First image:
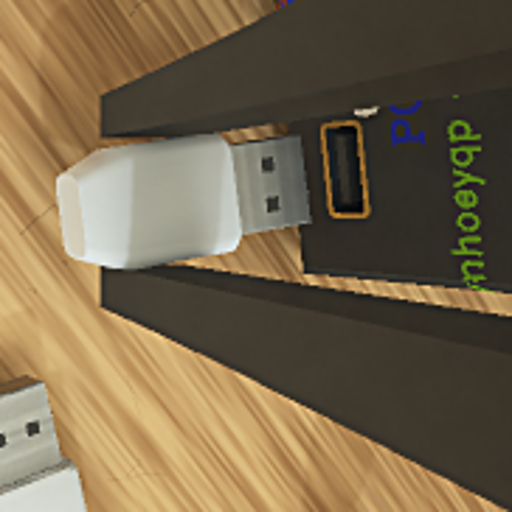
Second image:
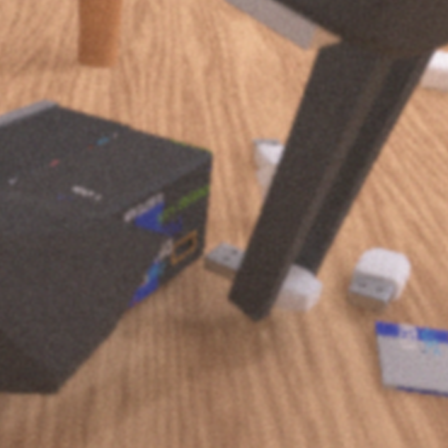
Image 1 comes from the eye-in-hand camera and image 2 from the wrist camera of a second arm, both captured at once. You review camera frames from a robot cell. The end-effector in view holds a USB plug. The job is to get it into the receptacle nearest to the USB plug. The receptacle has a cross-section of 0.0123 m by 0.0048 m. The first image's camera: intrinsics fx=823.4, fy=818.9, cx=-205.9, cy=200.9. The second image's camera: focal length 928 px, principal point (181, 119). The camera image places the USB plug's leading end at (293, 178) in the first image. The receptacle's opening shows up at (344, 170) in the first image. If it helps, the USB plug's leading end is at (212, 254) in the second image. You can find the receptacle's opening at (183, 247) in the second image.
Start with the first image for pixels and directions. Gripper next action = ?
Tilt the USB plug's back end 5° nearer to the camera, pivoting on its tip. Move the USB plug 0.8 mm further from the camera. Then push it straight in.

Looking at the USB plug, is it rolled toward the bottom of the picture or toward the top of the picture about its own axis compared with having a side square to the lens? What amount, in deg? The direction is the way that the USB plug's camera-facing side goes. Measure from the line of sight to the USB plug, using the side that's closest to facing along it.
7° down

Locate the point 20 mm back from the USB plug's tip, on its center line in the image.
(163, 200)

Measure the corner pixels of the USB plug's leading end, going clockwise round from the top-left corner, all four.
(275, 135), (301, 133), (312, 222), (286, 221)

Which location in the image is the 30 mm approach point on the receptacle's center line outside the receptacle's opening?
(167, 197)

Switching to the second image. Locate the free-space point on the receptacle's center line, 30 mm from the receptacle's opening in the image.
(272, 277)

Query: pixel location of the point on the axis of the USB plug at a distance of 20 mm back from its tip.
(272, 280)

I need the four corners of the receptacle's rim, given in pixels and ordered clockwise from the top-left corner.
(173, 247), (194, 233), (193, 247), (172, 261)

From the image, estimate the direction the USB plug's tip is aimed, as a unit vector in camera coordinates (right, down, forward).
[-0.86, -0.31, 0.41]

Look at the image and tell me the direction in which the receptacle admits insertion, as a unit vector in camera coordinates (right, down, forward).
[-0.86, -0.23, 0.46]

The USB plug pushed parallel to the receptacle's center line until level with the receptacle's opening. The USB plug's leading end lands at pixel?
(183, 245)

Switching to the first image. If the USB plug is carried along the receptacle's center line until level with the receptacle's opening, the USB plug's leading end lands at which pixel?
(349, 169)

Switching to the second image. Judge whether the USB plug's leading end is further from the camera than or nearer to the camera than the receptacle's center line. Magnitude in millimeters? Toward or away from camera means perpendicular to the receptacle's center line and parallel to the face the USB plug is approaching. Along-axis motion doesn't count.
0.4 mm nearer

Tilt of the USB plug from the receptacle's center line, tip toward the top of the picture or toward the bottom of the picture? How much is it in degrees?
4° up
